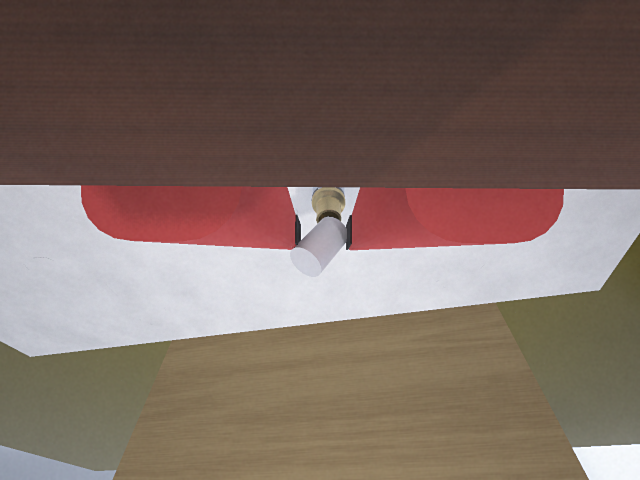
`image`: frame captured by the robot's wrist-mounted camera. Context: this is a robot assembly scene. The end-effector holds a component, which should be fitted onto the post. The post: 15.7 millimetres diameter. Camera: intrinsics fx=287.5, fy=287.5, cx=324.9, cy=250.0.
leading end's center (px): [334, 230]
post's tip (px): [328, 220]
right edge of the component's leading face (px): [348, 235]
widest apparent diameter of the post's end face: 25 px
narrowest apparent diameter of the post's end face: 20 px
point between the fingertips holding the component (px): [323, 237]
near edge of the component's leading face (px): [333, 217]
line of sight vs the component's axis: 47°
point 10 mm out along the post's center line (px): [329, 230]
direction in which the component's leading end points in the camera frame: [0.51, -0.59, 0.62]
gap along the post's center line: 7.2 mm

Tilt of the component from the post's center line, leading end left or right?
right

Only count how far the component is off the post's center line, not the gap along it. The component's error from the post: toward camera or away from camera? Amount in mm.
Away from camera, 2.8 mm.
